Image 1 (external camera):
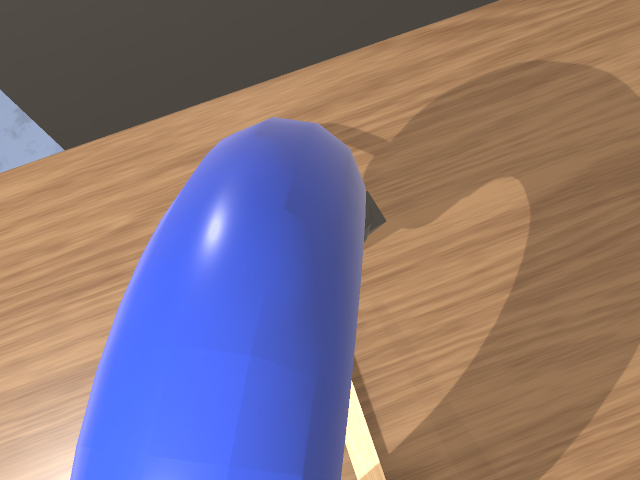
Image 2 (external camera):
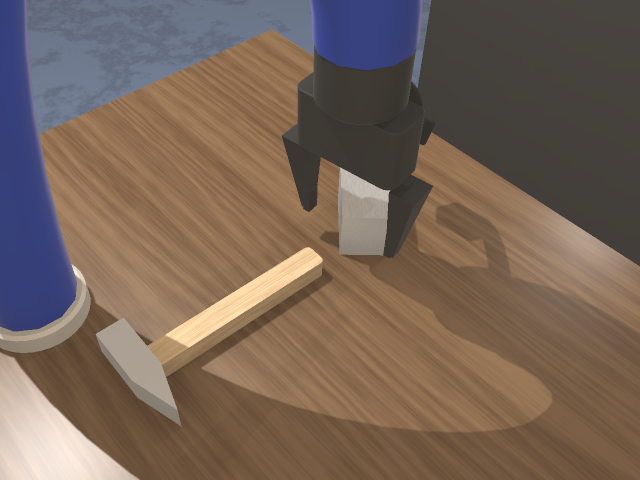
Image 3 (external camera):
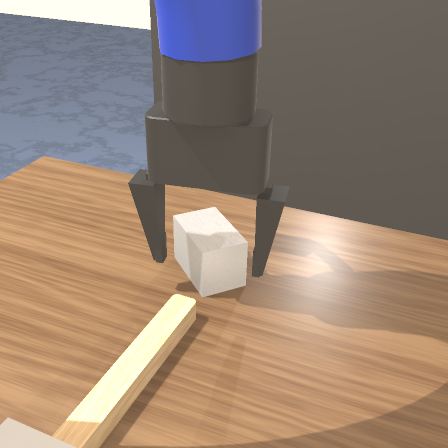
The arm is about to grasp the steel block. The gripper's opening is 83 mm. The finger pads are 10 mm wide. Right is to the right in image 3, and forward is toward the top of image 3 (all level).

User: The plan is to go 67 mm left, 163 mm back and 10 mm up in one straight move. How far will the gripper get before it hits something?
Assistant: All the way
